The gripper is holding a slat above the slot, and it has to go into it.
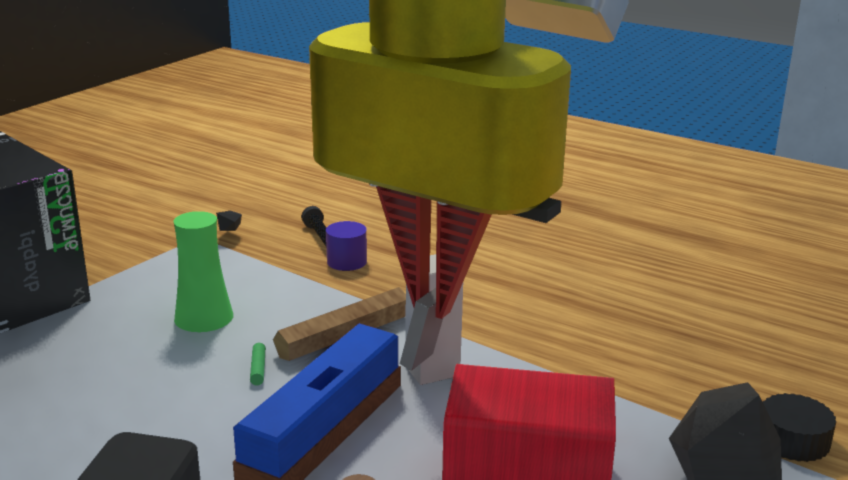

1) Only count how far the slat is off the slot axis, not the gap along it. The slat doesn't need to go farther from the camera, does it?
Yes, it does.

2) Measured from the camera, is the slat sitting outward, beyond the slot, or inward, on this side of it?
Inward

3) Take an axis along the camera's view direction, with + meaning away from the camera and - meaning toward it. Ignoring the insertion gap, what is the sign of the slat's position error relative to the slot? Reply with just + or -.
-

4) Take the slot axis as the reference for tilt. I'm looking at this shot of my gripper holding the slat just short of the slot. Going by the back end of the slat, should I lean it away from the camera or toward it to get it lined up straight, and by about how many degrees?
Away from the camera, 7°

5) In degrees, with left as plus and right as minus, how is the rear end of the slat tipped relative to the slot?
-11°

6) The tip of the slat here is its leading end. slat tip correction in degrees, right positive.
11

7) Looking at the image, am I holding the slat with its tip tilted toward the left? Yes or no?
Yes

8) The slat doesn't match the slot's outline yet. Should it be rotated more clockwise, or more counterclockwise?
It should be rotated more counterclockwise.

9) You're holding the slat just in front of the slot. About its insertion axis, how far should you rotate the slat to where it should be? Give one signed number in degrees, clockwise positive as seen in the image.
-4°

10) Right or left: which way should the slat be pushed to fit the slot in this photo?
It should be pushed to the left.

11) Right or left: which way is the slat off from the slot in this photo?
It's off to the right.
